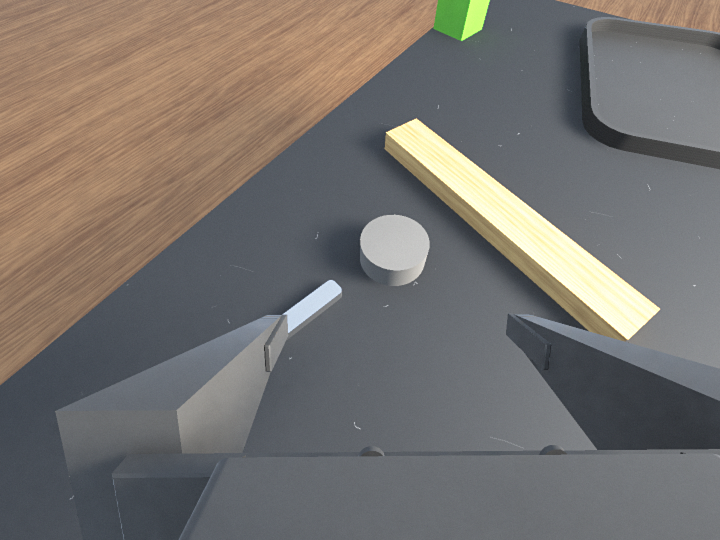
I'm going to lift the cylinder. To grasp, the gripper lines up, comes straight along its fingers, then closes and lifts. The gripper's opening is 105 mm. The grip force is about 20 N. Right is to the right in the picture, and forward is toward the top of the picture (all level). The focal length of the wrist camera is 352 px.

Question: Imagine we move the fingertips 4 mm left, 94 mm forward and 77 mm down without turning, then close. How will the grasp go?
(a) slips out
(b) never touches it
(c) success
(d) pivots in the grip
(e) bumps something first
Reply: c

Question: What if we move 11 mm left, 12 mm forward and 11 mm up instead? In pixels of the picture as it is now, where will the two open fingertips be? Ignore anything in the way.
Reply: (262, 290) and (485, 290)

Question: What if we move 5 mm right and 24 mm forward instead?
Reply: (303, 281) and (506, 281)

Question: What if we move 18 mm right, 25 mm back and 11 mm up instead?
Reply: (320, 371) and (571, 370)

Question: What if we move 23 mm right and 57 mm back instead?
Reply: (329, 461) and (595, 459)
